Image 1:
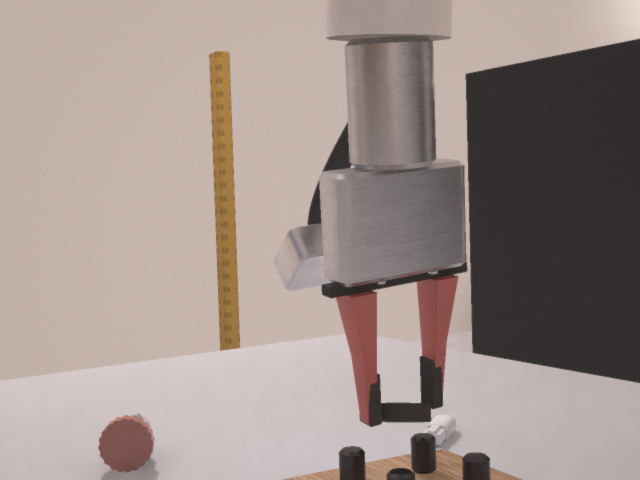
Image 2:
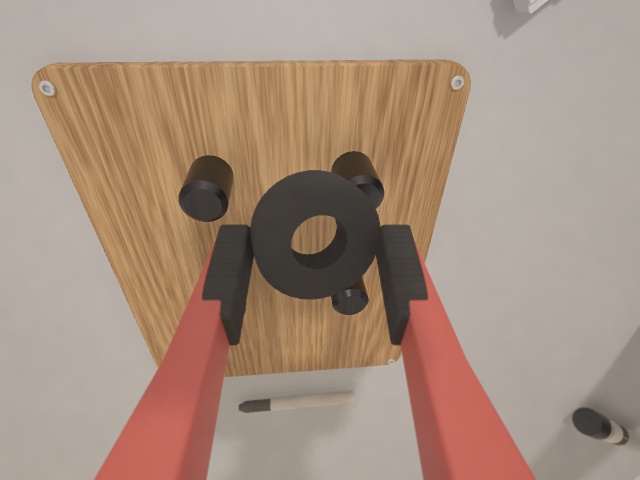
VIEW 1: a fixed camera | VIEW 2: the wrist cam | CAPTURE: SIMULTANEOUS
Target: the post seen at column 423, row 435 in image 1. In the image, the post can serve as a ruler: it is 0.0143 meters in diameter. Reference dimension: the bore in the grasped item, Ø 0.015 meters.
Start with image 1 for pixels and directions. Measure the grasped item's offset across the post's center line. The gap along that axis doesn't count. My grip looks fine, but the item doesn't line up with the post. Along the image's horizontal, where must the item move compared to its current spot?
To the right of it.

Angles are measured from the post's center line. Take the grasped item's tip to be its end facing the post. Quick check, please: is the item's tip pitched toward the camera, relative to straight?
Yes

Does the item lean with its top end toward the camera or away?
away

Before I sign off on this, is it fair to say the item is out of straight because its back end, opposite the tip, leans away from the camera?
Yes

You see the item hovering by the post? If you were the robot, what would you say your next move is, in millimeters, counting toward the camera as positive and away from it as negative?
-11.4 mm

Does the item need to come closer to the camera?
No.

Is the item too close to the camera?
Yes.
